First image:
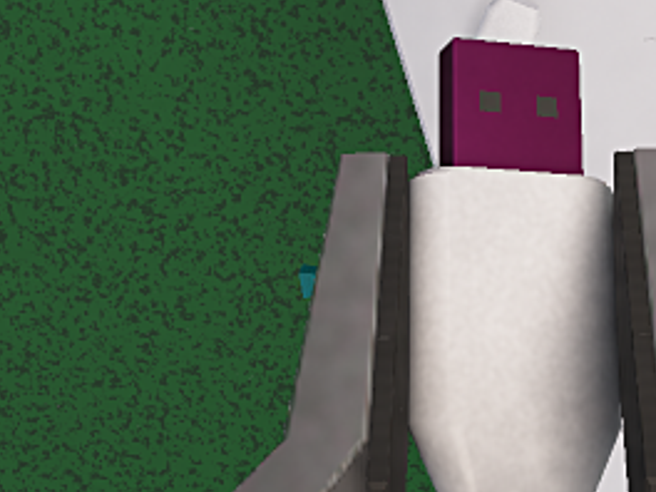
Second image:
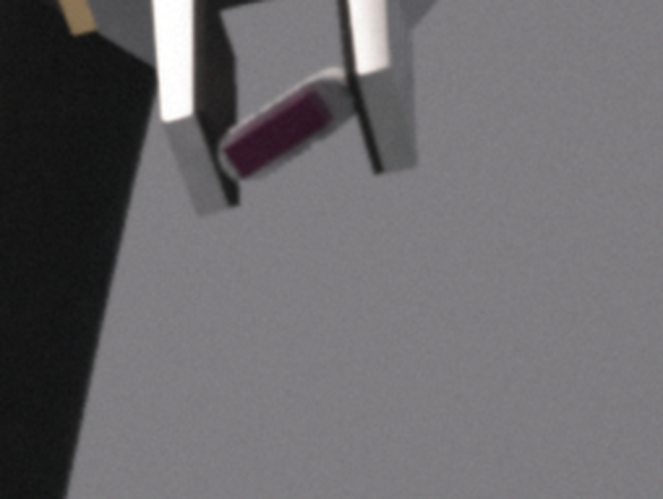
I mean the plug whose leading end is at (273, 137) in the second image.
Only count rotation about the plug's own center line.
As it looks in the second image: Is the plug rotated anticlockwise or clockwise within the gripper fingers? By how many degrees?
anticlockwise, 20°

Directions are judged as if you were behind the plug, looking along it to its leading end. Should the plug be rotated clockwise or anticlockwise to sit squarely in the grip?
anticlockwise

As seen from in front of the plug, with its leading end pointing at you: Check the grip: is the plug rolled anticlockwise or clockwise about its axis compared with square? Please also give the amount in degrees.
anticlockwise, 20°

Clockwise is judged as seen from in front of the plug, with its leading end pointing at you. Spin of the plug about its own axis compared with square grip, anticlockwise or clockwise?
anticlockwise
